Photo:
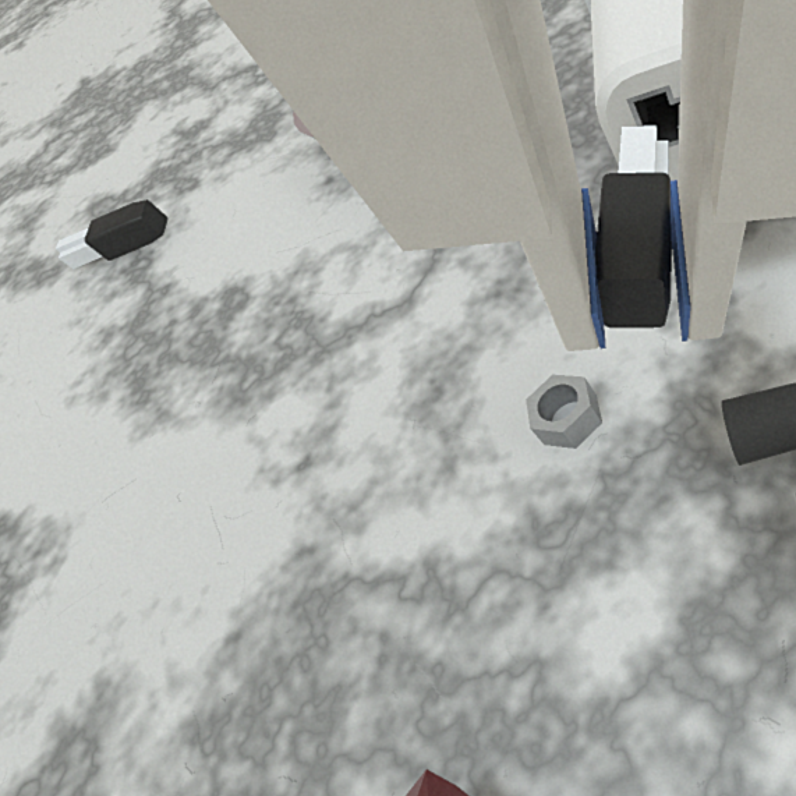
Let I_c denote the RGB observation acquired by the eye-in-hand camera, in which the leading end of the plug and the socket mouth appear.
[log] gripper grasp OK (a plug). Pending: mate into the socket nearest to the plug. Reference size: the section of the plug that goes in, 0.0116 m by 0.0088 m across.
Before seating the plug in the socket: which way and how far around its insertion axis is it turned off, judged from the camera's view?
clockwise 15.2°

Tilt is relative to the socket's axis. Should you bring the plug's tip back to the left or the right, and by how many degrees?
The left, 5.5°

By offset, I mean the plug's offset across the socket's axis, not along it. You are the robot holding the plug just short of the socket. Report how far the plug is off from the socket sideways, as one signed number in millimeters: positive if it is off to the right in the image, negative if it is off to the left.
-4.2 mm

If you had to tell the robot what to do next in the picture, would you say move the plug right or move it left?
I'd say move it right.

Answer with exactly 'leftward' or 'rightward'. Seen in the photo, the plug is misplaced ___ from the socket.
leftward

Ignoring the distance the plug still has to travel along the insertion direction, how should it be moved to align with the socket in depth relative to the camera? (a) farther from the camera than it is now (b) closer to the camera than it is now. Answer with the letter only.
a

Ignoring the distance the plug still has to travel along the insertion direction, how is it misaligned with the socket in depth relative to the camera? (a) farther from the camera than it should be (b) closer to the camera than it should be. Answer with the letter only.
b

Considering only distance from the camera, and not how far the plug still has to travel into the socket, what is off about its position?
It is too close to the camera
